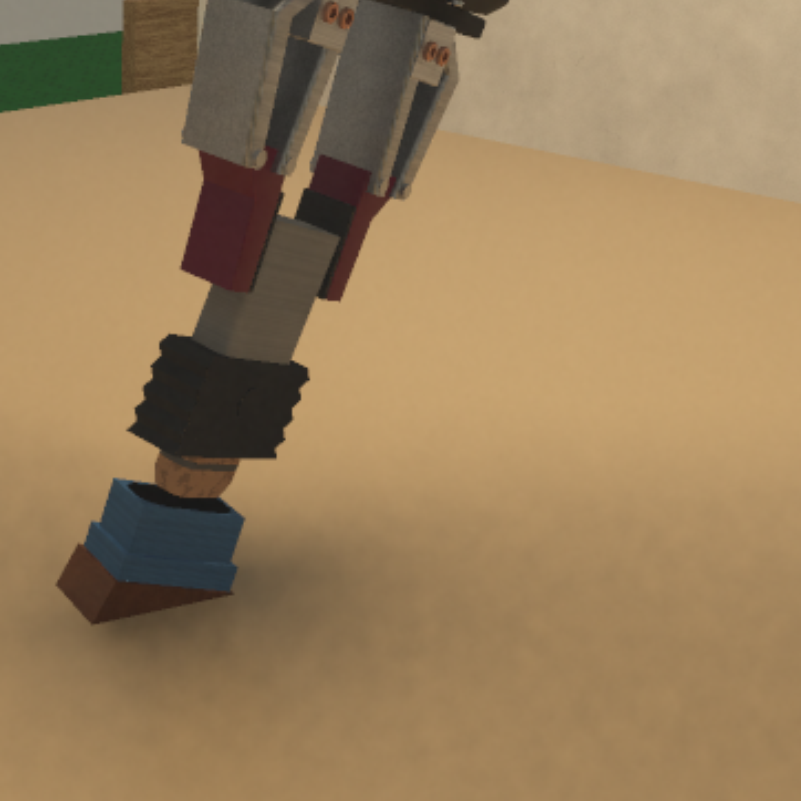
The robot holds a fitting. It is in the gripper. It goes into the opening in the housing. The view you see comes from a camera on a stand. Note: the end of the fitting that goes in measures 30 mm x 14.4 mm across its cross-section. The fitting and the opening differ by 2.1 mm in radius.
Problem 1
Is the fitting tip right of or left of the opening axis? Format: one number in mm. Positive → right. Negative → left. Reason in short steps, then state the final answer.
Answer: Tip at (187, 489), opening at (179, 498)
Gap along the axis ≈ 4.3 mm
Pushed straight in, it lands at (183, 502)
Its miss has a component of 4.8 px right
Scale that way ≈ 3.23 px/mm
Offset = 4.8 / 3.23 = 1.5 mm
Final answer: 1.5
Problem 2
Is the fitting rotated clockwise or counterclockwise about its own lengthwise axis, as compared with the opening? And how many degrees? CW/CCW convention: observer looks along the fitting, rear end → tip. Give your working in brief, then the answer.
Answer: Across its tip, its midline runs from (173, 481) to (202, 497)
Matched to the opening, that would run from (178, 481) to (196, 496)
So it's rolled about 24° counterclockwise
Final answer: Counterclockwise, 24°
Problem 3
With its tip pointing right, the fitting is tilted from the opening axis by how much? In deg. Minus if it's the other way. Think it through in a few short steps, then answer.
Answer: Tip at (187, 489)
50 mm back along its center line: (246, 337)
If it were straight, that would be at (237, 335)
The difference has a component of 9.5 px right
At about 3.35 px/mm, that's 9.5 / 3.35 = 2.8 mm
Its rear end leans asin(2.8 / 50) = 3° that way, so its tip points left
Final answer: -3
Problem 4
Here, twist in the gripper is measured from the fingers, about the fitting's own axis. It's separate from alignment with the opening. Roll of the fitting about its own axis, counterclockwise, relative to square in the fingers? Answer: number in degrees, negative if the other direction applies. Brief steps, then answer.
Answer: Across its tip, its midline runs from (173, 481) to (202, 497)
Square in the fingers, that would run from (173, 481) to (202, 497)
So it's rolled about 0°
Final answer: 0
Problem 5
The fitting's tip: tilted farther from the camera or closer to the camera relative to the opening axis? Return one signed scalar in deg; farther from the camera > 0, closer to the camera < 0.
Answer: -2
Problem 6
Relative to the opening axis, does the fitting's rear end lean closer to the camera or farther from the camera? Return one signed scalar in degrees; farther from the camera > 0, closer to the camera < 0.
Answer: 2
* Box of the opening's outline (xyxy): [128, 482, 230, 513]
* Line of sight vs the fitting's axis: 76°
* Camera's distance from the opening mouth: 47.4 cm
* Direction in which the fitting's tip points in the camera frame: [-0.34, 0.89, 0.29]
